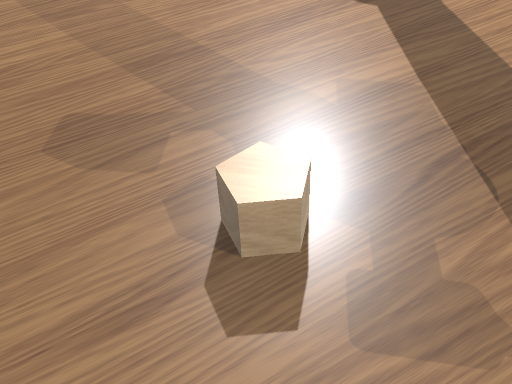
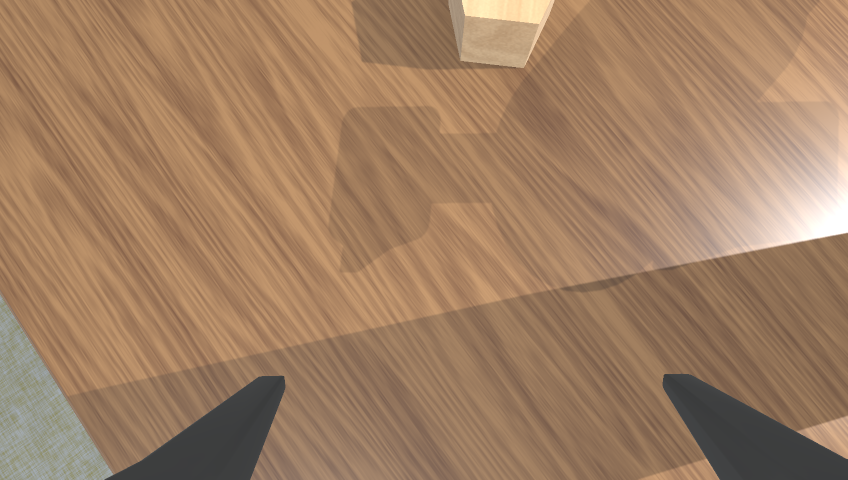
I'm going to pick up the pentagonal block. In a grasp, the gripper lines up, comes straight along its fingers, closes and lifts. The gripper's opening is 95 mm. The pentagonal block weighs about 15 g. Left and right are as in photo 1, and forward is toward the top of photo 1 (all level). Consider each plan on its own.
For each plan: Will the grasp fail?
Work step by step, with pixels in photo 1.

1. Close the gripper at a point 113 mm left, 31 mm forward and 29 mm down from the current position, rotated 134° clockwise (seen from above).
Open fingertips: (207, 143) and (372, 262)
Their height above the table: 10 mm
Way in: clear.
The fingers overlap it by 21 mm from their tips.
Width at the pads: 34 mm
Once gripped, the pads press on it head-on.
Weight: about 15 g
Center of mass: (265, 200)
The pads can hold that.
Answer: No

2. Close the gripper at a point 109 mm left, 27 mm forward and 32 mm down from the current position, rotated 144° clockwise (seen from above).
Open fingertips: (231, 146) and (368, 286)
Their height above the table: 7 mm
Way in: clear.
The fingers overlap it by 25 mm from their tips.
Width at the pads: 35 mm
Once gripped, the pads press on it head-on.
Weight: about 15 g
Center of mass: (265, 200)
The pads can hold that.
Answer: No

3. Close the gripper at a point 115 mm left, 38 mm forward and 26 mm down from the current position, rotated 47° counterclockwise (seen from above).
Open fingertips: (202, 130) and (364, 240)
Their height above the table: 13 mm
Way in: clear.
The fingers overlap it by 16 mm from their tips.
They only catch its edge, so the first finger pushes it aside.
Answer: Yes

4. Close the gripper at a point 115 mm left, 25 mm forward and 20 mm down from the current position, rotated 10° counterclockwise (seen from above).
Open fingertips: (262, 118) and (293, 288)
Their height above the table: 19 mm
Way in: clear.
The fingers overlap it by 11 mm from their tips.
Width at the pads: 32 mm
Once gripped, the pads press on it about 20° from head-on.
Weight: about 15 g
Center of mass: (265, 200)
The pads can hold that.
Answer: No

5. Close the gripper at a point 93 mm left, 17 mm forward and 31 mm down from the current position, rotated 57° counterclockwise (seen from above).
Open fingertips: (237, 175) and (452, 280)
Their height above the table: 8 mm
Way in: clear.
The fingers overlap it by 20 mm from their tips.
They only catch its edge, so the first finger pushes it aside.
Answer: Yes

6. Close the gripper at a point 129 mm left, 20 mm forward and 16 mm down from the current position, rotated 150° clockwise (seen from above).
Open fingertips: (194, 125) and (300, 281)
Their height above the table: 23 mm
Way in: clear.
The fingers overlap it by 7 mm from their tips.
Width at the pads: 25 mm
Once gripped, the pads press on it about 20° from head-on.
Weight: about 15 g
Center of mass: (265, 200)
The pads can hold that.
Answer: No
